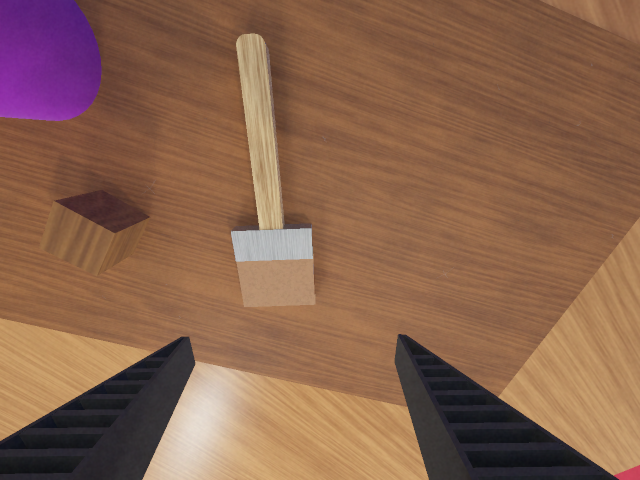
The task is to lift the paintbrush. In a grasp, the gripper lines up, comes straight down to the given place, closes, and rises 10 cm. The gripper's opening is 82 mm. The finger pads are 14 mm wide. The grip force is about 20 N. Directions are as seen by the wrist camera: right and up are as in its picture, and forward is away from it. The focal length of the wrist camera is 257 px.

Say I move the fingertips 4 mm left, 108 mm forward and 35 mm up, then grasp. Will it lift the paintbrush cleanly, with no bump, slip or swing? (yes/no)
no

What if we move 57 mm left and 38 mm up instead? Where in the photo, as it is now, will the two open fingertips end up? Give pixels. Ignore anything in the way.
(51, 256) and (255, 255)

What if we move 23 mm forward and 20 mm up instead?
(215, 289) and (382, 288)

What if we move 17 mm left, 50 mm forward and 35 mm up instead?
(206, 255) and (343, 254)

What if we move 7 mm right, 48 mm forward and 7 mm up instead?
(244, 303) and (383, 302)
